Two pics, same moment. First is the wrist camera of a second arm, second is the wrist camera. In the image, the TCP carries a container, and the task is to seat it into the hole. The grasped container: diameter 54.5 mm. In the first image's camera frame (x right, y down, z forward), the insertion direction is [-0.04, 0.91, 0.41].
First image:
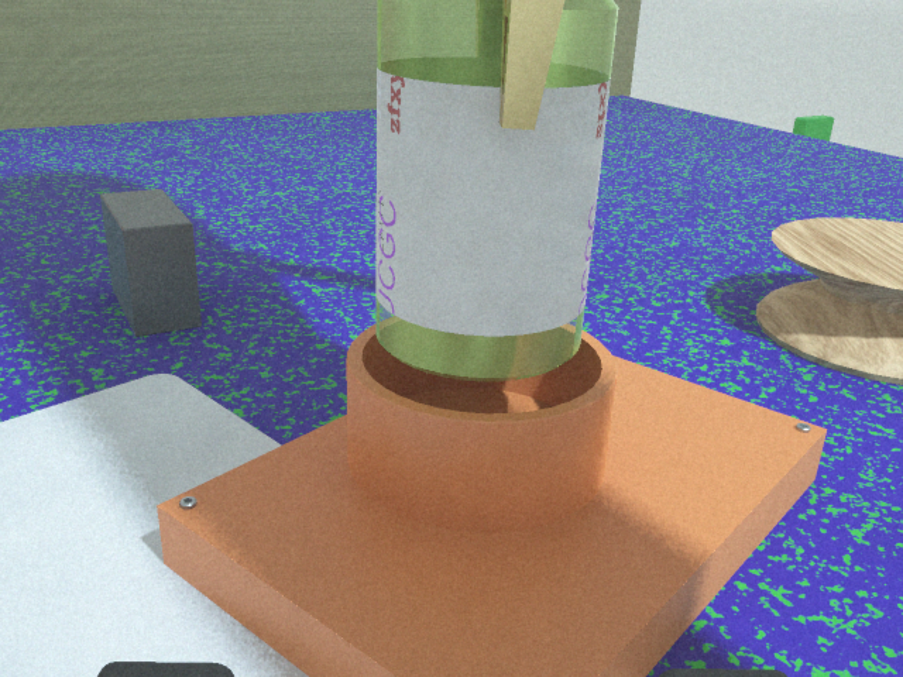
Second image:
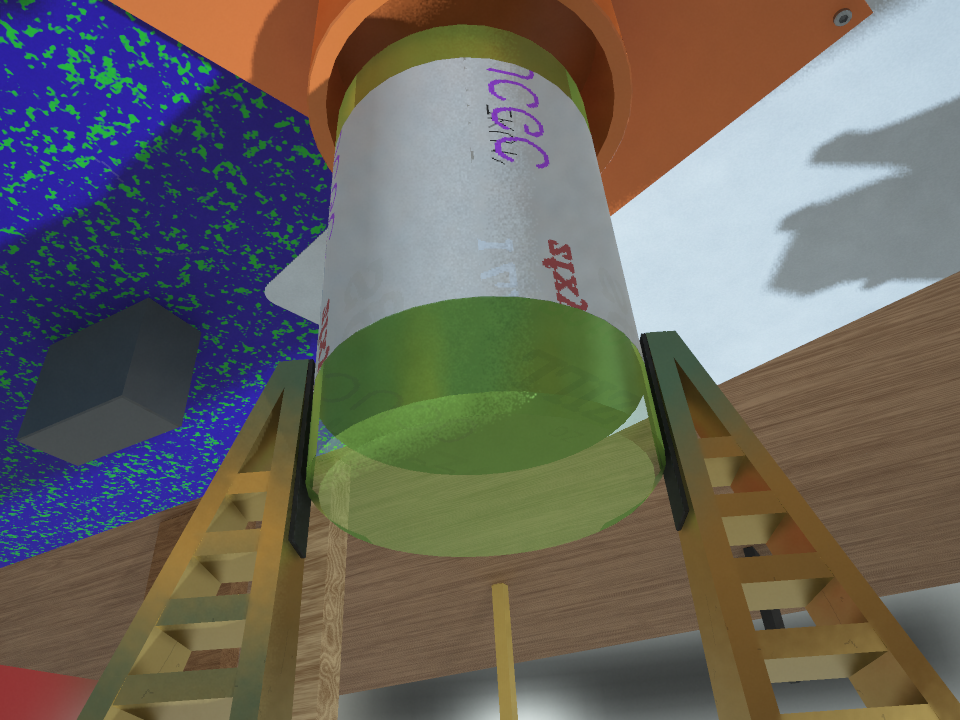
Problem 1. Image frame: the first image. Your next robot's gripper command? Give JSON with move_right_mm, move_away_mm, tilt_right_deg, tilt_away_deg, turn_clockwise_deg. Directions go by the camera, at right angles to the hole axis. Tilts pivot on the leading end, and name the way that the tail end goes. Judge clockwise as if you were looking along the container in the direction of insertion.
{"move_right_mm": 1.4, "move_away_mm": -2.1, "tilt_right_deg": 0, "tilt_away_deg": 0, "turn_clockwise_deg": 0}
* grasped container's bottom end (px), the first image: (477, 338)
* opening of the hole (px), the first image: (481, 355)
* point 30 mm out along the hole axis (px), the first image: (487, 248)
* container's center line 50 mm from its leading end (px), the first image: (488, 151)
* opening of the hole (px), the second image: (471, 121)
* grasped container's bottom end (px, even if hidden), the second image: (462, 137)
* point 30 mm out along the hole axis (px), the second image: (478, 215)
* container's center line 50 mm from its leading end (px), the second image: (474, 312)
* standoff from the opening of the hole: 4.0 mm
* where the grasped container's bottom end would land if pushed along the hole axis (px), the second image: (461, 126)
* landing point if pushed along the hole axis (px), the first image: (476, 351)
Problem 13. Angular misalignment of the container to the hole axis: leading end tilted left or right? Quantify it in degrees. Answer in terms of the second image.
left, 0.3 deg
